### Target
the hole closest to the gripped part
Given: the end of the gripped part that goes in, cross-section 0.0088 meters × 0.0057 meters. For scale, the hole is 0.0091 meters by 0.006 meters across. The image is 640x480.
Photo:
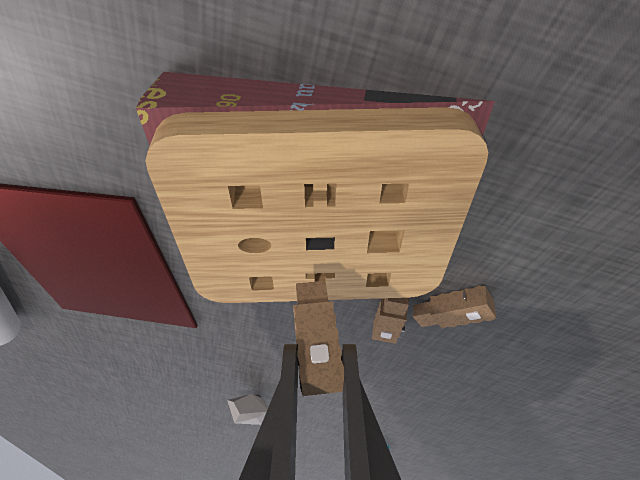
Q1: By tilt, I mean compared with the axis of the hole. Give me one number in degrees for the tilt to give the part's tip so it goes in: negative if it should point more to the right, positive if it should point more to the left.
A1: -4°
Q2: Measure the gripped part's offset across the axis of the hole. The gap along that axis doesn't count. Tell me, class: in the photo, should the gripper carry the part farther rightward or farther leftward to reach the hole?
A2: It should carry it farther rightward.
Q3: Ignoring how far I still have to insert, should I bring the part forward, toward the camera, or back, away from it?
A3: I should bring it forward.
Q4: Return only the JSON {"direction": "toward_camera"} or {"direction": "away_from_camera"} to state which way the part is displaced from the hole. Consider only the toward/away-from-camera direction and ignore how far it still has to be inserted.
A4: {"direction": "away_from_camera"}
